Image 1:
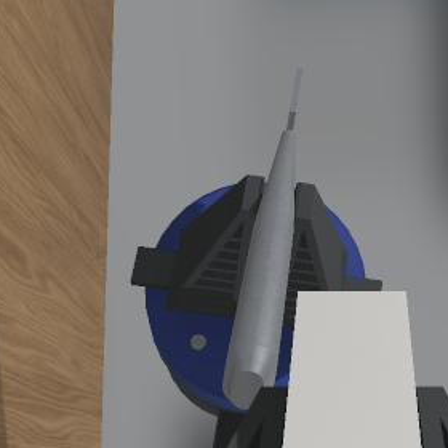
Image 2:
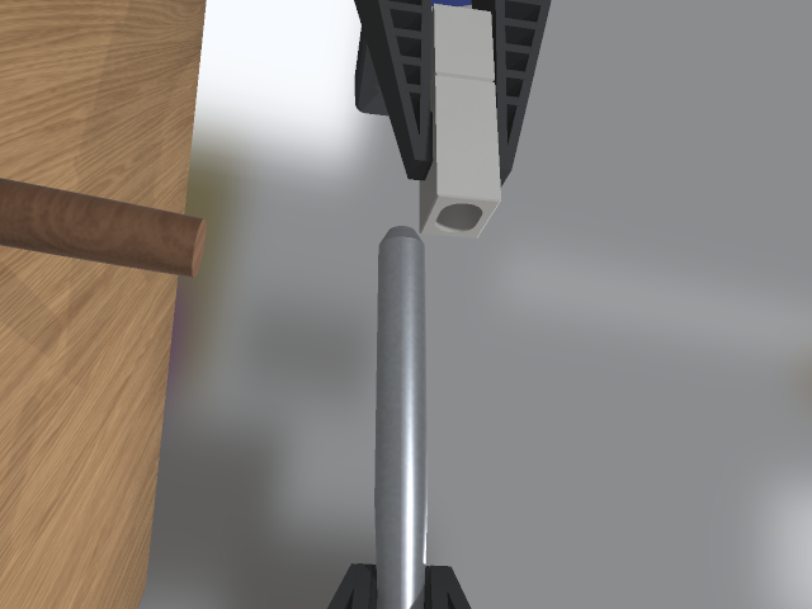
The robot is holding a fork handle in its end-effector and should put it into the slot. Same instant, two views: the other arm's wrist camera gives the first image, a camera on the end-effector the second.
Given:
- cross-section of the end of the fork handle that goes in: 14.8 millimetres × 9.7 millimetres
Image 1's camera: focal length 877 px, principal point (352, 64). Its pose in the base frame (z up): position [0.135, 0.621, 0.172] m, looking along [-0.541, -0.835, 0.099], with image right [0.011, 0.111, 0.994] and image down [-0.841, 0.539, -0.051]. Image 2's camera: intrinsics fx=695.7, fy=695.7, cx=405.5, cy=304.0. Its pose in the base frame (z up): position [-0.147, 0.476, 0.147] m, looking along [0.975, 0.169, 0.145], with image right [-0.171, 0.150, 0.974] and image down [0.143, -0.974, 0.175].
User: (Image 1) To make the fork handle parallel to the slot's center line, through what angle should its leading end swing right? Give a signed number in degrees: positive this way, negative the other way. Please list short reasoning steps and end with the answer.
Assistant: Leading end at (247, 390)
50 mm back along its center line: (270, 246)
If it were straight, that would be at (270, 245)
The difference has a component of 0.2 px right
At about 4.18 px/mm, that's 0.2 / 4.18 = 0.0 mm
Its tail end leans asin(0.0 / 50) = 0° that way
Final answer: 0

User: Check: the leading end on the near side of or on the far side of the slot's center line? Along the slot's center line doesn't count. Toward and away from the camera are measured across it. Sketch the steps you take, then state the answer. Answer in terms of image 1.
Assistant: Image 1: leading end at (247, 390), slot at (352, 347)
Image 2: leading end at (401, 235), slot at (458, 218)
Let g be the gap along the axis, d the offset away from image 1's camera, and s the offset to the right in image 1
s ≈ -17.0 mm
In image 1 it looks -7.6 mm out along the axis: 0.62 g - 0.78 d - 0.08 s = -7.6
In image 2 it looks 3.2 mm out along the axis: 0.88 g - 0.46 d + 0.08 s = 3.2
Solving: g = 19.1 mm, d = 26.7 mm
Final answer: far side

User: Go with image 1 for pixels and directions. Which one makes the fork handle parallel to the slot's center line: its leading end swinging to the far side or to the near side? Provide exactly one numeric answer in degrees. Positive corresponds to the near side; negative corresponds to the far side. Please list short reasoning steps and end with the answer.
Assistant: Leading end at (247, 390)
50 mm back along its center line: (270, 246)
If it were straight, that would be at (270, 245)
The difference has a component of 1.0 px to the far side
At about 3.61 px/mm, that's 1.0 / 3.61 = 0.3 mm
Its tail end leans asin(0.3 / 50) = 0° that way
Final answer: 0

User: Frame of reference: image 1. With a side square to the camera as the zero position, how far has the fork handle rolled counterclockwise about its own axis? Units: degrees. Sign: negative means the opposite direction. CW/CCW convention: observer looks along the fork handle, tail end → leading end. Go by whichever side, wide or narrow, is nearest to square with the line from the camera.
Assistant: 1

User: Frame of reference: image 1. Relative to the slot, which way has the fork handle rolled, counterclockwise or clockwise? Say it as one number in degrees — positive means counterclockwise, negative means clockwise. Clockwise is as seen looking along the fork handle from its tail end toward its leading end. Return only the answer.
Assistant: 10

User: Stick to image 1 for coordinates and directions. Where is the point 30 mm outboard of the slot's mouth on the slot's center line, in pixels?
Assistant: (352, 243)

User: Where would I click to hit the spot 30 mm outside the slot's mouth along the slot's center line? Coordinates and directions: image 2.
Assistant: (461, 327)

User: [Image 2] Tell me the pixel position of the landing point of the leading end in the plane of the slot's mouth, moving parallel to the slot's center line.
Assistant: (402, 159)
